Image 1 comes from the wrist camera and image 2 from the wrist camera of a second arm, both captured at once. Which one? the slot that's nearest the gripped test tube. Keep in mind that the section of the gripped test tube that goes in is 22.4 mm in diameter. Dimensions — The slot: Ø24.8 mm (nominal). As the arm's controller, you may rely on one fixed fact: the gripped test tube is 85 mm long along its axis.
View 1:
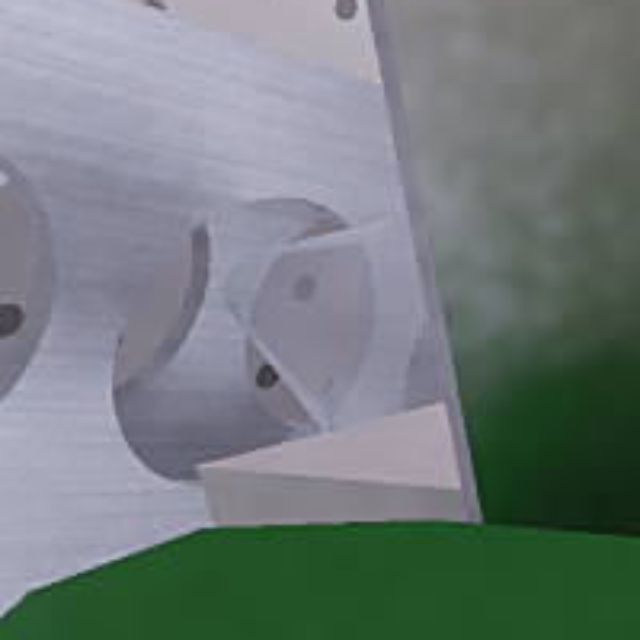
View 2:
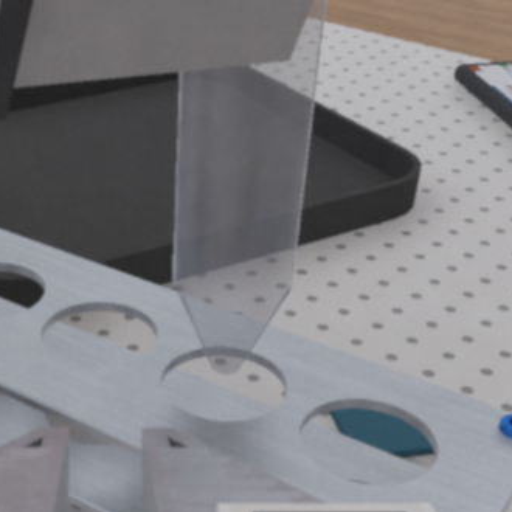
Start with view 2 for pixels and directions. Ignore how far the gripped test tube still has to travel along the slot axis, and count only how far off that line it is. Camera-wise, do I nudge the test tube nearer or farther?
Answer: nearer
